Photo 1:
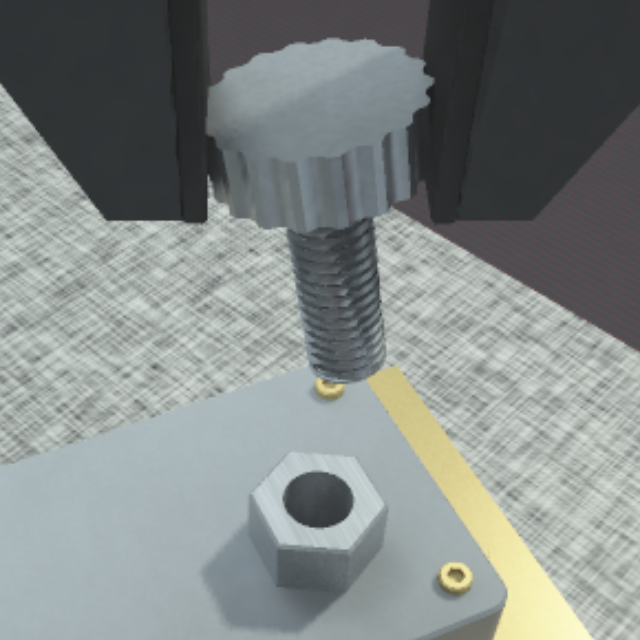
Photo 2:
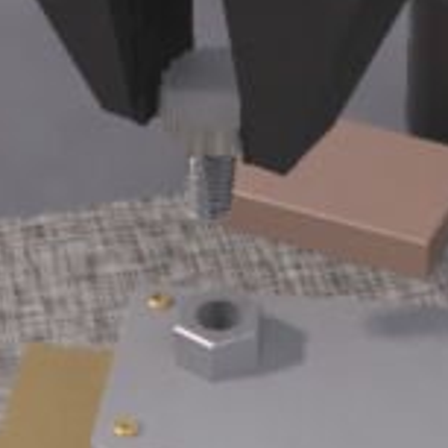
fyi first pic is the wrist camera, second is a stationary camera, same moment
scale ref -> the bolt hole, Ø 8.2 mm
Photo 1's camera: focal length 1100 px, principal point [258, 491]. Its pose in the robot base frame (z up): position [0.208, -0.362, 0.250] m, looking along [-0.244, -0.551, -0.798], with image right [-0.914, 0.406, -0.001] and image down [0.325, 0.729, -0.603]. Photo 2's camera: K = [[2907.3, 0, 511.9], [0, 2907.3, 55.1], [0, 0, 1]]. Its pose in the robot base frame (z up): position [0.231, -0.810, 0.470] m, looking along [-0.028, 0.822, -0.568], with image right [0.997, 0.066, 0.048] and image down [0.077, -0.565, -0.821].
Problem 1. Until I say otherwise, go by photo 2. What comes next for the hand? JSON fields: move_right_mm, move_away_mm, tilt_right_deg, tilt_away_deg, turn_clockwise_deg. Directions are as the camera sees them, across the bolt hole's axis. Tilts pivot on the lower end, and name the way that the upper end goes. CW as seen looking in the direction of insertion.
{"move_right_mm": 1.7, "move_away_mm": -0.8, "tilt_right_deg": -5, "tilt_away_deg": 9, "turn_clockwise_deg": 0}
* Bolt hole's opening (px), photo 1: [318, 499]
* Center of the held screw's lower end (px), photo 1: [347, 359]
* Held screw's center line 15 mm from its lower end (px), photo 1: [330, 232]
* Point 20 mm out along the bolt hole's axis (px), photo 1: [326, 380]
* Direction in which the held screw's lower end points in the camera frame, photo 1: [0.16, 0.66, 0.73]
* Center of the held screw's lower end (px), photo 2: [207, 206]
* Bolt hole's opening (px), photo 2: [219, 315]
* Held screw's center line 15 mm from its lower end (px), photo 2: [214, 143]
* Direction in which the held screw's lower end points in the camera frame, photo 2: [-0.14, 0.72, 0.68]
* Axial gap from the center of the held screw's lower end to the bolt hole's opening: 22.9 mm
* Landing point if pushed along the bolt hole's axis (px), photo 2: [209, 312]
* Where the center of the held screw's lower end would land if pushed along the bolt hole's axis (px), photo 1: [334, 497]
